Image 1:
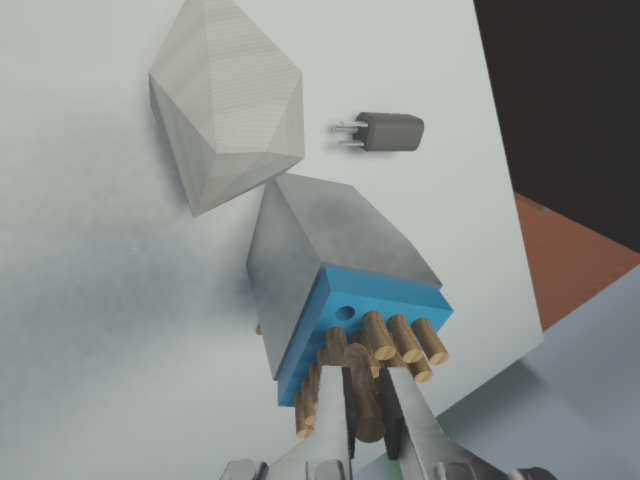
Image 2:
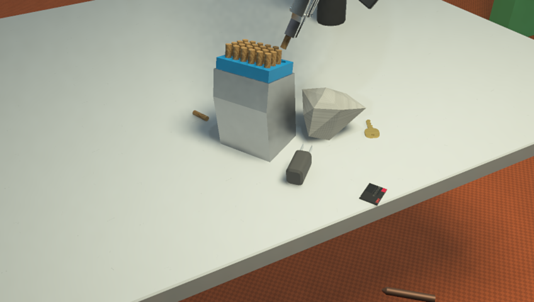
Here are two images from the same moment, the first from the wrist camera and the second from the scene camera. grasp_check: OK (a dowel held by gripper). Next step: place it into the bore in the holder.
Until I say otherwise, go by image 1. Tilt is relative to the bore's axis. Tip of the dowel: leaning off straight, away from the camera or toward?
Away
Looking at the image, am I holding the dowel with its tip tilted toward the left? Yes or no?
No
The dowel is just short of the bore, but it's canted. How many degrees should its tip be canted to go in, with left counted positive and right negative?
+3.3°
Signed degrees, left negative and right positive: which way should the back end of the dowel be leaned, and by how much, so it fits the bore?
+3.3°
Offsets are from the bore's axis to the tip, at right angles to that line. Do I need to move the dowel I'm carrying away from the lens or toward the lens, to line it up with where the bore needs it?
I need to move it toward the lens.
